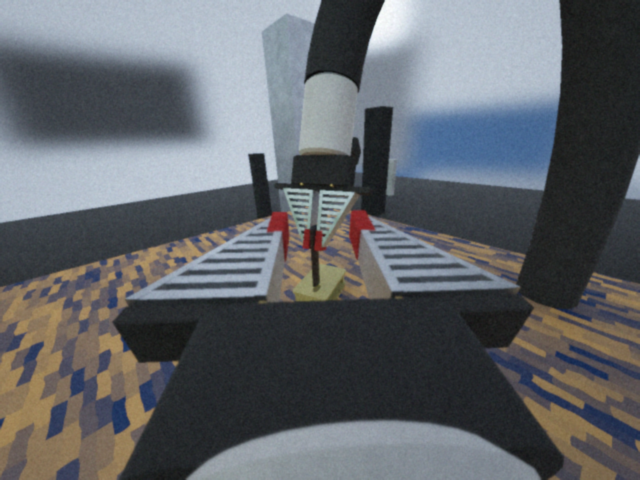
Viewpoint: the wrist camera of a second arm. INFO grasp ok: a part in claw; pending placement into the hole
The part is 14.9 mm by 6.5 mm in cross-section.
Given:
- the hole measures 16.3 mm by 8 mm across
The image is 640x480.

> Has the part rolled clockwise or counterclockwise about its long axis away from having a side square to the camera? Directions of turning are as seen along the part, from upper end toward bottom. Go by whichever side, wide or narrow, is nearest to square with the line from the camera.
Clockwise
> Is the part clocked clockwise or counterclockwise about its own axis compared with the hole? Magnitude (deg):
Unclear from this view: somewhere between 18° clockwise and 14° counterclockwise. I'd look again from closer, or from another side.
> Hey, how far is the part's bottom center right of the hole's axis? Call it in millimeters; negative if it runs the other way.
0
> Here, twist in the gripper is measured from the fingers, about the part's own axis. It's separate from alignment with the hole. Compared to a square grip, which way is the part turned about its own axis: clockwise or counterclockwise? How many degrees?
Unclear from this view: probably between 14° clockwise and 18° counterclockwise. A closer look or another angle would help.
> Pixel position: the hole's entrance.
[316, 288]
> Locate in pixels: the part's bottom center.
[316, 283]
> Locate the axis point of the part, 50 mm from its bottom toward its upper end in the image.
[314, 245]
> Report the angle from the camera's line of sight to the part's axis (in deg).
55°
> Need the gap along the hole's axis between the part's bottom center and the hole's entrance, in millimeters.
7 mm
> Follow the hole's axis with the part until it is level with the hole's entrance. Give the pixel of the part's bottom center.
[316, 288]
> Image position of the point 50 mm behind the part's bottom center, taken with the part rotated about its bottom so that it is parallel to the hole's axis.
[314, 245]
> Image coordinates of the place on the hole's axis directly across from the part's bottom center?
[316, 283]
